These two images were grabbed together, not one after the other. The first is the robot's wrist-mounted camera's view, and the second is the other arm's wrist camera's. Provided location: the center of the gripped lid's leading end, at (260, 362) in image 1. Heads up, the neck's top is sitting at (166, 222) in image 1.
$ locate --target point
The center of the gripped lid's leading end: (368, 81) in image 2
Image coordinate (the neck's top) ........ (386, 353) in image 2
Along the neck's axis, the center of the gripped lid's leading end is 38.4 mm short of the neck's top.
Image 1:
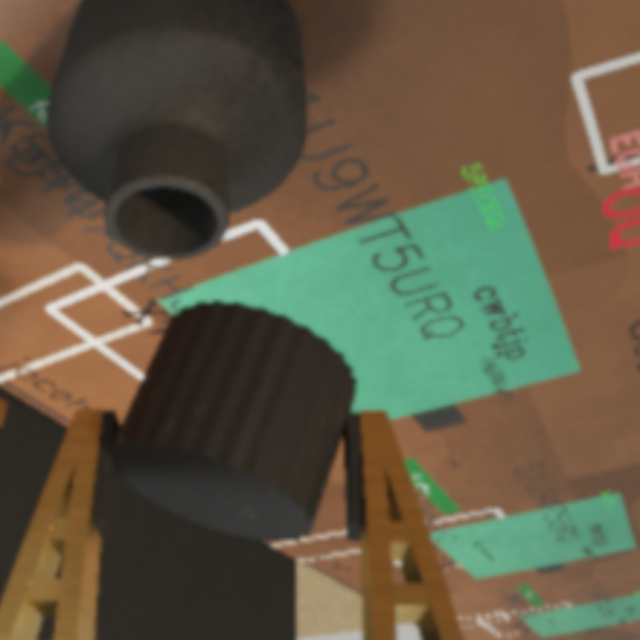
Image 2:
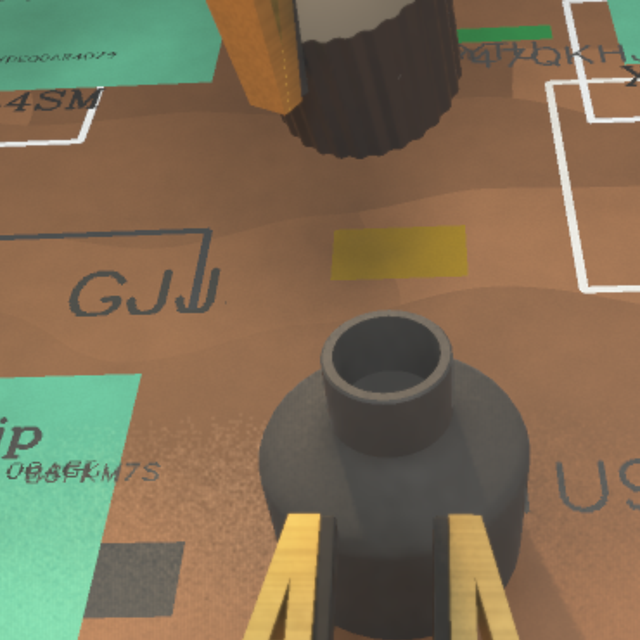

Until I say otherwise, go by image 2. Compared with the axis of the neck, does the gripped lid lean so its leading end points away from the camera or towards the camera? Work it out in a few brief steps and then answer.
If it were straight, the gripped lid would be seen about 62° from end-on
It's seen about 46° from end-on
Its rear end leans 62 - 46 = 16° towards the camera, so its leading end points away from the camera
So: away
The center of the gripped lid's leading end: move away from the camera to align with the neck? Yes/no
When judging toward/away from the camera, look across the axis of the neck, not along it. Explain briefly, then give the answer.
Image 2: leading end at (368, 81), neck at (386, 353)
Image 1: leading end at (260, 362), neck at (166, 222)
Let g be the gap along the axis, d the offset away from image 2's camera, and s the offset to the right in image 2
s ≈ 0.5 mm
In image 2 it looks 42.4 mm out along the axis: 0.72 g + 0.69 d = 42.4
In image 1 it looks 19.1 mm out along the axis: 0.74 g - 0.46 d + 0.49 s = 19.1
Solving: g = 38.6 mm, d = 21.1 mm
So: no
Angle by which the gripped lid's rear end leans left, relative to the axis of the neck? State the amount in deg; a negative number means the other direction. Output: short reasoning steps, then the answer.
Leading end at (368, 81)
10 mm back along its center line: (354, 29)
If it were straight, that would be at (363, 15)
The difference has a component of 10.0 px left
At about 6.74 px/mm, that's 10.0 / 6.74 = 1.5 mm
Its rear end leans asin(1.5 / 10) = 9° that way, so its leading end points right
So: +9
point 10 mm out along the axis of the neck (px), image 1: (162, 263)
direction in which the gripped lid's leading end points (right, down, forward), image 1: [0.33, -0.85, 0.41]
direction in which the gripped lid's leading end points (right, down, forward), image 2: [0.17, 0.31, 0.93]
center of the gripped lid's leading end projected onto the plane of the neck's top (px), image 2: (382, 275)
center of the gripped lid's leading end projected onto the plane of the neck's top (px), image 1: (260, 178)
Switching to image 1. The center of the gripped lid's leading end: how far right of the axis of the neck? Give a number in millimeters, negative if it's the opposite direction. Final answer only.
+16.8
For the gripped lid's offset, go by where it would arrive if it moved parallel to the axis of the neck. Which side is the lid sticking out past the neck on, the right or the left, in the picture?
right
